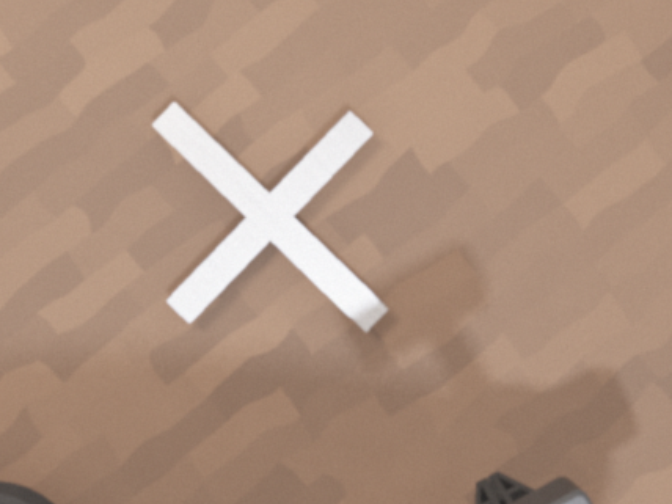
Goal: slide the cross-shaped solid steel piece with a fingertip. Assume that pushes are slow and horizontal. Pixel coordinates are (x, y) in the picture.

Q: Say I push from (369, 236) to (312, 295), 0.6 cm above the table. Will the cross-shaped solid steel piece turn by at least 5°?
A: Yes.
